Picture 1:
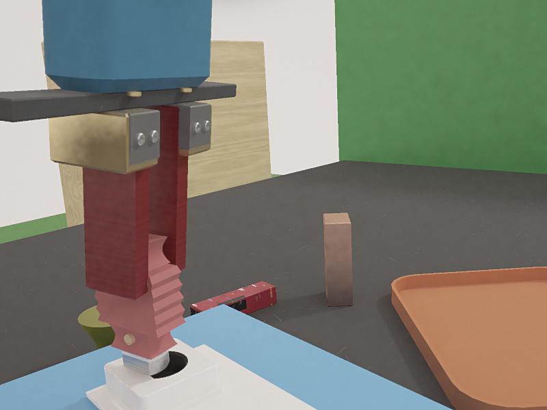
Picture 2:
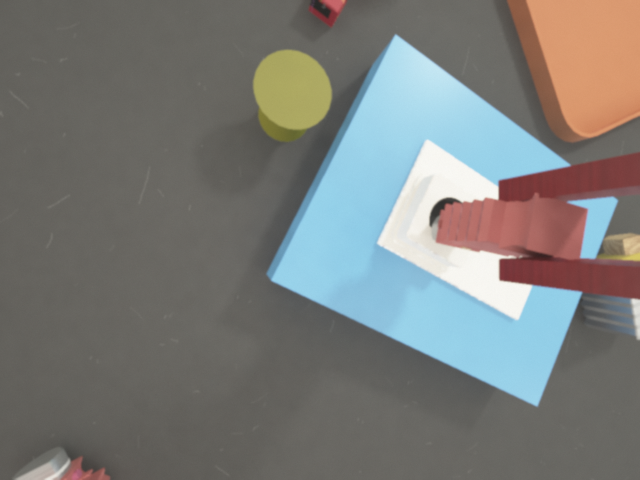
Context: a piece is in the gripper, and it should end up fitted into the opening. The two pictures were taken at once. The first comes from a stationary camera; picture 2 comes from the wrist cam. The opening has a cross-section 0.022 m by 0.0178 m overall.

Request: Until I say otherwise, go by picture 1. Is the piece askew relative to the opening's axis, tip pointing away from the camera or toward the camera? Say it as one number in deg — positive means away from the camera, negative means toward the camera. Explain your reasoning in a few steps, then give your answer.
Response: Tip at [146, 365]
30 mm back along its center line: [138, 299]
If it were straight, that would be at [138, 299]
The difference has a component of 0.0 px away from the camera
At about 0.88 px/mm, that's 0.0 / 0.88 = 0.0 mm
Its tail end leans asin(0.0 / 30) = 0° that way
Answer: 0

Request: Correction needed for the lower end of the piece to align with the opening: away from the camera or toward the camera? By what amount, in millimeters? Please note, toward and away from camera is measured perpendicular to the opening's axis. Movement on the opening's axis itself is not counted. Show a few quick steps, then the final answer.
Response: Picture 1: tip at [146, 365], opening at [160, 364]
Picture 2: tip at [447, 232], opening at [449, 220]
Let g be the gap along the axis, d the offset away from picture 1's camera, and s the offset to the right in picture 1
s ≈ -5.7 mm
In picture 1 it looks 0.4 mm out along the axis: 0.89 g + 0.46 d + 0.01 s = 0.4
In picture 2 it looks 5.5 mm across the axis (down is positive): -0.85 d - 0.53 s = 5.5
Solving: g = 2.0 mm, d = -2.9 mm
Answer: 2.9 mm away

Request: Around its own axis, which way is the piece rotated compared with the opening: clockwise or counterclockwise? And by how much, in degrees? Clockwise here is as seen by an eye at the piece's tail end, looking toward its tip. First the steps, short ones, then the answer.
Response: Across its tip, its midline runs from [133, 373] to [158, 358]
Matched to the opening, that would run from [130, 371] to [161, 359]
So it's rolled about 16° counterclockwise
Answer: 16° counterclockwise

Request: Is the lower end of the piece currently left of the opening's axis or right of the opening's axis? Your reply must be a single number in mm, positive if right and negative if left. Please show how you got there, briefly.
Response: Tip at [146, 365], opening at [160, 364]
Gap along the axis ≈ 2.0 mm
Pushed straight in, it lands at [147, 369]
Its miss has a component of 13.7 px left
Scale that way ≈ 2.41 px/mm
Offset = 13.7 / 2.41 = 5.7 mm
Answer: -5.7
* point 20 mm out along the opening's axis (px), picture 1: [155, 321]
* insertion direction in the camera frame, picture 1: [0.05, 0.97, 0.23]
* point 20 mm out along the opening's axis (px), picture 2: [479, 218]
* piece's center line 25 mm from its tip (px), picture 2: [486, 230]
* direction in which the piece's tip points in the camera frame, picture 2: [-0.25, -0.01, 0.97]
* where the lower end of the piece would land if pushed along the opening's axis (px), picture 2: [445, 232]

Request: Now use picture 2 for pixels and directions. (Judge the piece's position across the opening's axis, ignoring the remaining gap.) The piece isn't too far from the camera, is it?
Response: No, it isn't.
